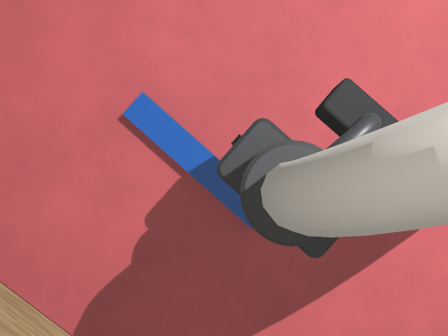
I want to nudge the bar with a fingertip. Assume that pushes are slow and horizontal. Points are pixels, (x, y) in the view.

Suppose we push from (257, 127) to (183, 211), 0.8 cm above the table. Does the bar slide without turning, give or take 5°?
No.
